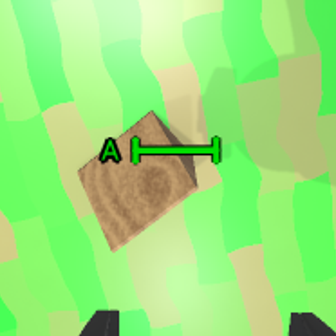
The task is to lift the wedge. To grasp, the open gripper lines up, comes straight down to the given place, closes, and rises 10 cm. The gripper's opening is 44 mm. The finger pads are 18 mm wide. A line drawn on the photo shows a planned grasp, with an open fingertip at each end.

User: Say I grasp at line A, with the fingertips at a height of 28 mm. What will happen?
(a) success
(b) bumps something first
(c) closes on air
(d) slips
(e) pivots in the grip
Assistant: d
